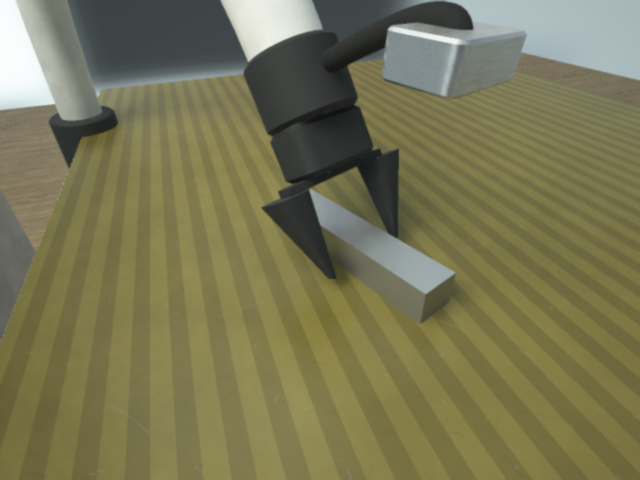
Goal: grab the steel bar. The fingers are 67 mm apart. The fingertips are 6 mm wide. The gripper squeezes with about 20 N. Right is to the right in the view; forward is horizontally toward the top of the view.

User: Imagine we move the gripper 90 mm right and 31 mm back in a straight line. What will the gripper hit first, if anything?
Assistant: The steel bar
